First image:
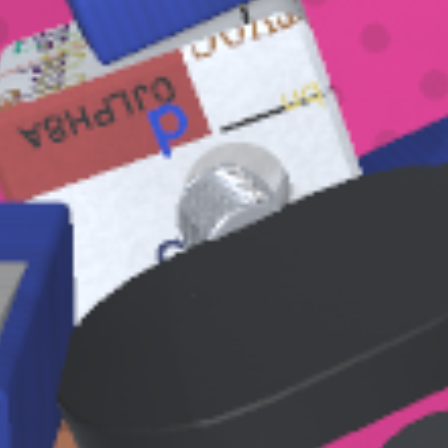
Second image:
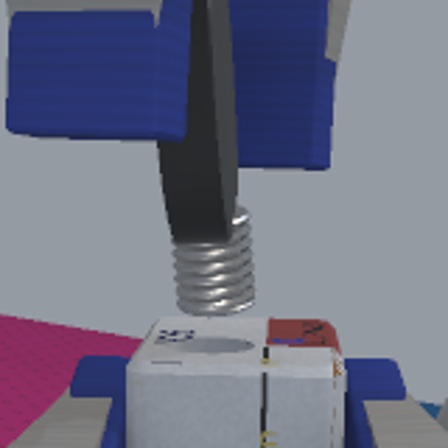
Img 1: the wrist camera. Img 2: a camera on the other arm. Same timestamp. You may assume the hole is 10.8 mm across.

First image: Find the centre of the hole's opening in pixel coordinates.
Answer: x=237, y=192
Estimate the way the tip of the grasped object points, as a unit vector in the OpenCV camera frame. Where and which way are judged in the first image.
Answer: [-0.32, -0.33, 0.89]
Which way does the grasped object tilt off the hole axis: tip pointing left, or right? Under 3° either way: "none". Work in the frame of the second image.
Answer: Right
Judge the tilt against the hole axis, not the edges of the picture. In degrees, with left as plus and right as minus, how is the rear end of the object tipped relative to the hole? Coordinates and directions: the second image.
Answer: +5°
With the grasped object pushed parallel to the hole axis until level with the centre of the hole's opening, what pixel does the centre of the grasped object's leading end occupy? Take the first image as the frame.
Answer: x=220, y=193
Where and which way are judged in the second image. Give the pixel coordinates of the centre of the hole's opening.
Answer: x=210, y=345
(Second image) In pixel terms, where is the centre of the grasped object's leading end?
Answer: x=216, y=303
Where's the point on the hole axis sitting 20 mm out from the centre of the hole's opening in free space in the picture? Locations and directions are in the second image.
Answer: x=212, y=179
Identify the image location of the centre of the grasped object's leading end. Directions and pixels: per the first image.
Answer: x=223, y=210
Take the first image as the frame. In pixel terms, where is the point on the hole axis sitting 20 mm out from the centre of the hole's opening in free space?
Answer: x=250, y=269
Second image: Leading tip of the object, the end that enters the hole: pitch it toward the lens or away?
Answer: Toward the lens
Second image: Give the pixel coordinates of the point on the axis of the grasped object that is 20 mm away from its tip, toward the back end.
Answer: x=203, y=142
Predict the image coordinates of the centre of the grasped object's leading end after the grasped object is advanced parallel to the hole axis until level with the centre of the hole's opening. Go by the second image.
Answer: x=216, y=342
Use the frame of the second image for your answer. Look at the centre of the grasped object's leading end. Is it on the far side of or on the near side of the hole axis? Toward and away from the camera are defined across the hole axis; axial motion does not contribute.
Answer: Far side
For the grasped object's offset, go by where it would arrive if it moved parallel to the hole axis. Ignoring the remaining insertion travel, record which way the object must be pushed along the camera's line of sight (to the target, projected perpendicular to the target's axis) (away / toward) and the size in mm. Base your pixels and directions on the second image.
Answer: Toward, 2 mm
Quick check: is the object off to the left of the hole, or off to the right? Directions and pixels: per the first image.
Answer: It's off to the left.
